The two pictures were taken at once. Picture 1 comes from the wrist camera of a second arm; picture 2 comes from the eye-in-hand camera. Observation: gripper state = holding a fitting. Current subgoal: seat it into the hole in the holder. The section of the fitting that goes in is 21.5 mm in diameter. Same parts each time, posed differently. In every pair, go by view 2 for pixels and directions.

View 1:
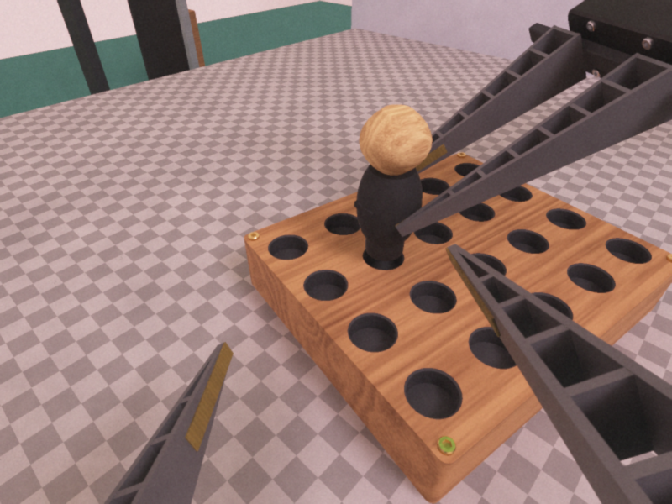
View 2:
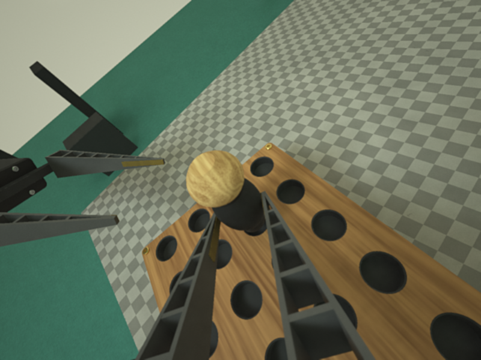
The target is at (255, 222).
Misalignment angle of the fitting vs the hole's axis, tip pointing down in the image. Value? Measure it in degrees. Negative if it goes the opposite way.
0
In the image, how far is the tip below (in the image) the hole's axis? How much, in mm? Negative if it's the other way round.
-0.1
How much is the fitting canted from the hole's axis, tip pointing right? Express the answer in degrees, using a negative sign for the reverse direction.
0

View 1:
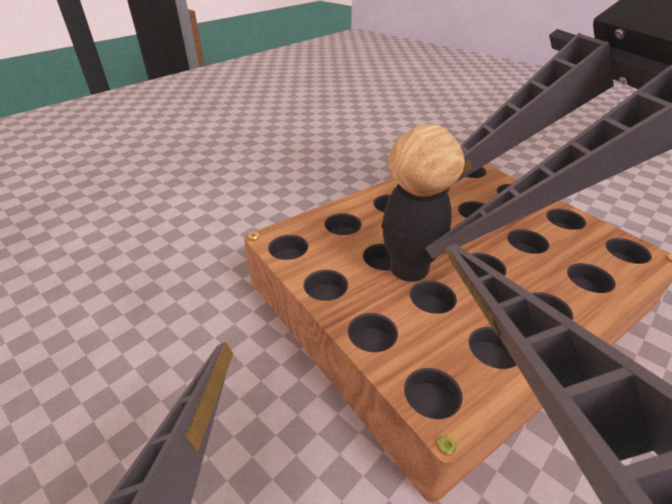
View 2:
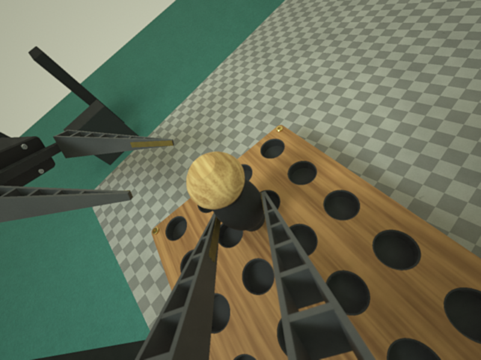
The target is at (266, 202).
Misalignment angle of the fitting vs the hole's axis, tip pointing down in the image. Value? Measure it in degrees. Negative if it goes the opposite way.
0
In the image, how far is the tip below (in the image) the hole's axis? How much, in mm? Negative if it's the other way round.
12.9
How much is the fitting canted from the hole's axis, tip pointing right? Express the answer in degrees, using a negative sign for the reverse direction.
0

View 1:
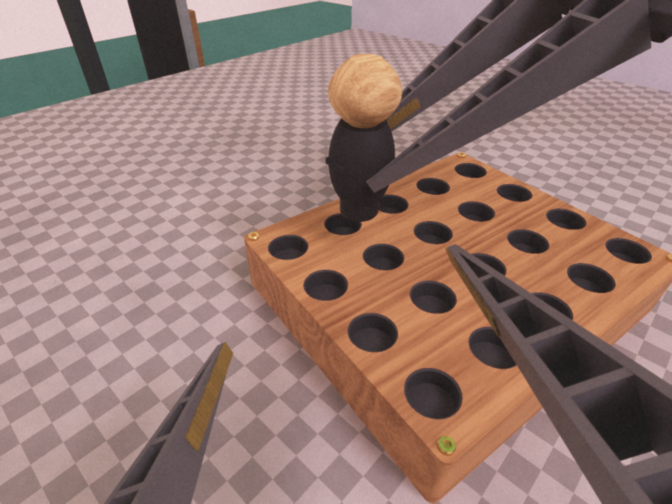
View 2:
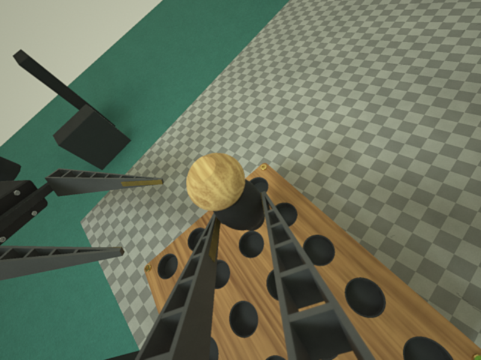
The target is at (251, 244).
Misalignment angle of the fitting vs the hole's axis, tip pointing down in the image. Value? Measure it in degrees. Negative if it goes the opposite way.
0
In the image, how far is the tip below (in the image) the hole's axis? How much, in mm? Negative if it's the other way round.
-14.6
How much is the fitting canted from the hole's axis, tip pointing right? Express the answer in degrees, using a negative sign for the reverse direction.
0

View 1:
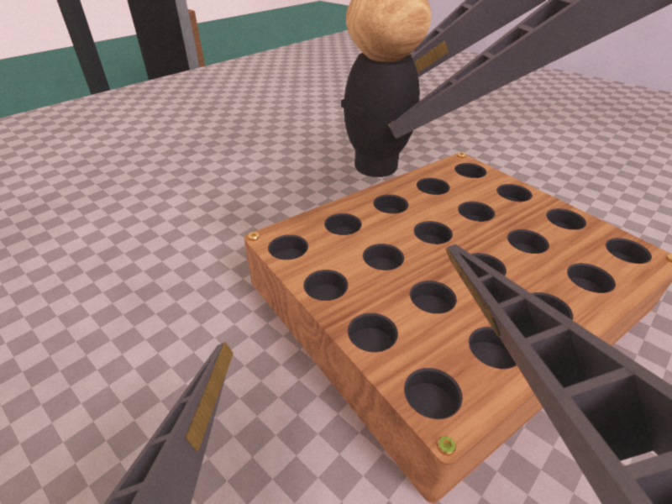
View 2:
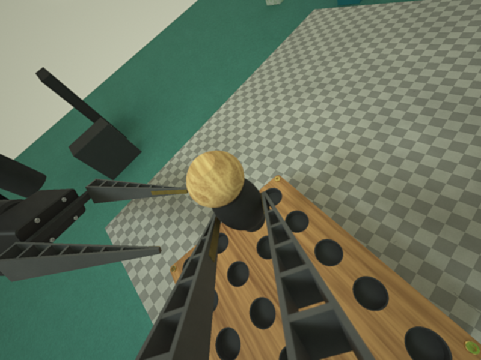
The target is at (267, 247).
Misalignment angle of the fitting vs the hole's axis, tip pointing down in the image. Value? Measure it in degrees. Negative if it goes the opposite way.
-1
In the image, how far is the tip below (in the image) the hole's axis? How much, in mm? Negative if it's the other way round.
-7.5
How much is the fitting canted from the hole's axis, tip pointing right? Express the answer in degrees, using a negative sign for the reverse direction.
0

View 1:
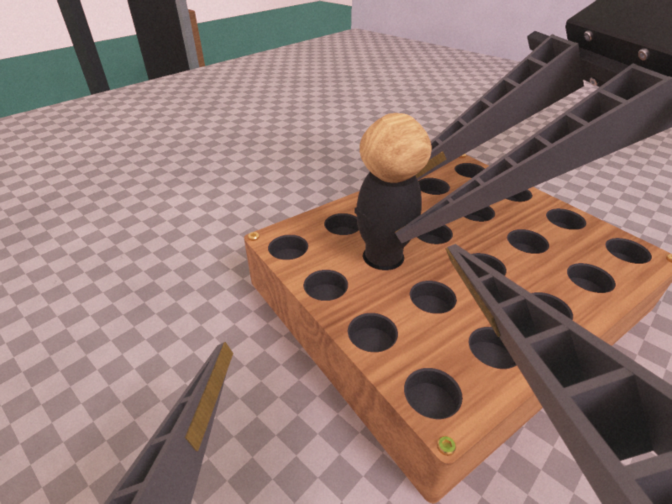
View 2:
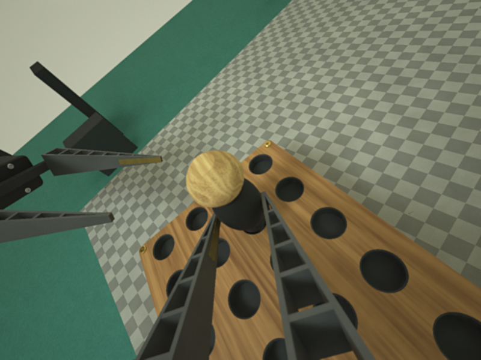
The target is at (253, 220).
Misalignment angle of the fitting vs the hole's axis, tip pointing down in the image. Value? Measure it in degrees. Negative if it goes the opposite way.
0
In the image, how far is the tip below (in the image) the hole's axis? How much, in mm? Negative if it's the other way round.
0.1
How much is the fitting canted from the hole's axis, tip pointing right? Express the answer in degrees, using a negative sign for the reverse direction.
0

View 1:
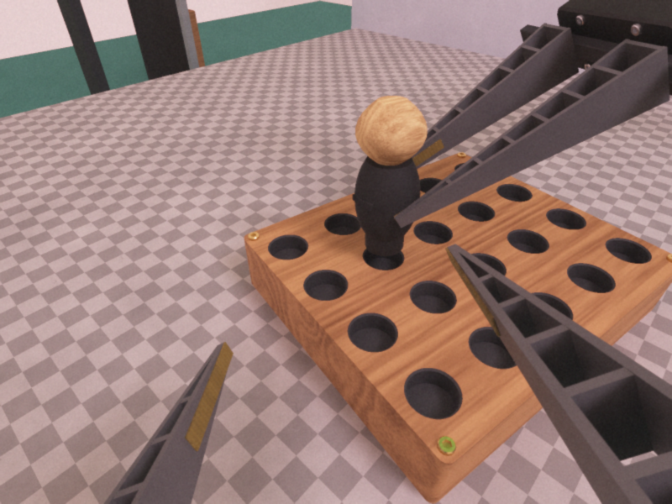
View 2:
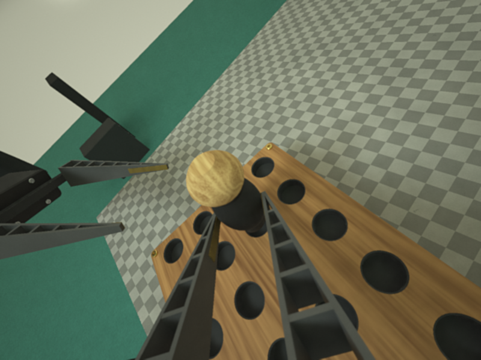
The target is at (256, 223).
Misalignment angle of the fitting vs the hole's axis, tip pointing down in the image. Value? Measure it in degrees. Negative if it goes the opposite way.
1
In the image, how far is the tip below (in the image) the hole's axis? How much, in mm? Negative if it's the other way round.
-0.3
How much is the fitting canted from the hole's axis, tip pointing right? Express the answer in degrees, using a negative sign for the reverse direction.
-4
